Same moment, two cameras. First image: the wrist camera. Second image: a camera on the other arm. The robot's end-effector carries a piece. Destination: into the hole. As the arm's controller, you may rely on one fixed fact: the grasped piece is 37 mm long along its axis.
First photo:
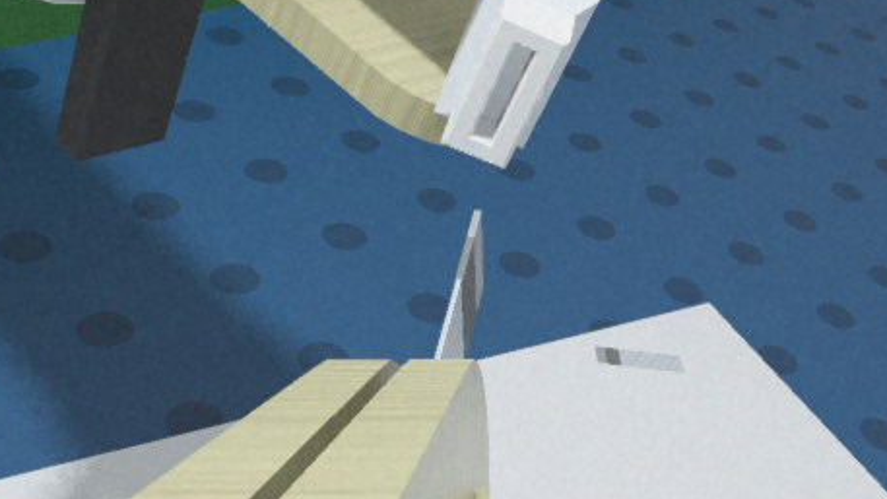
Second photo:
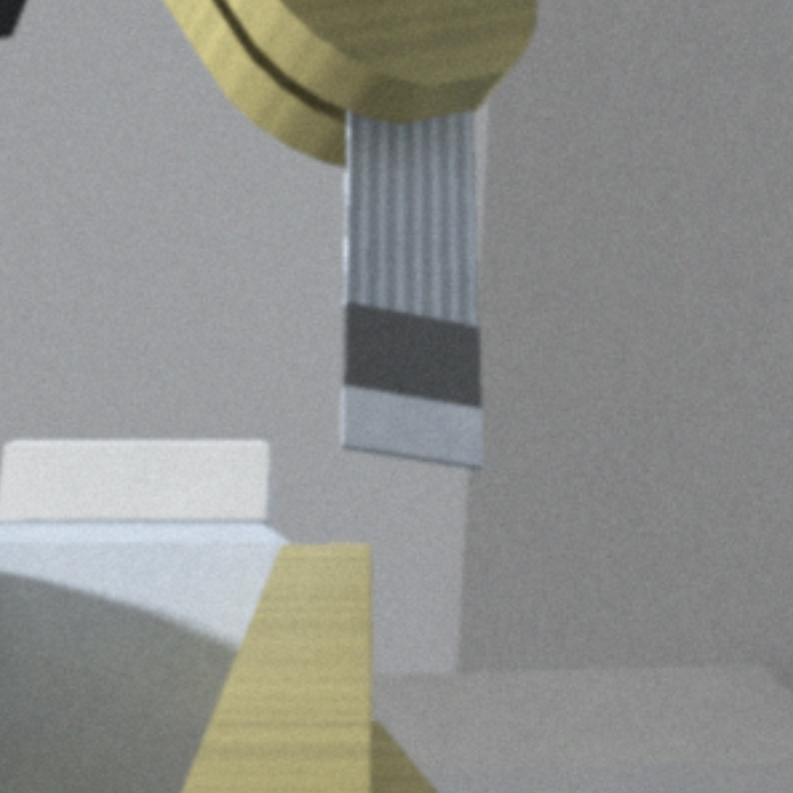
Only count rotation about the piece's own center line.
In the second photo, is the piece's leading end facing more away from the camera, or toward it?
toward

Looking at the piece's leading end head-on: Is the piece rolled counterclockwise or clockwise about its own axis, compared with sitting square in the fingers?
counterclockwise

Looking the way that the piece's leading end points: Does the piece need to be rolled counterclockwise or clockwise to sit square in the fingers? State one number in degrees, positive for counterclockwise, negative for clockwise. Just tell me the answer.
+3
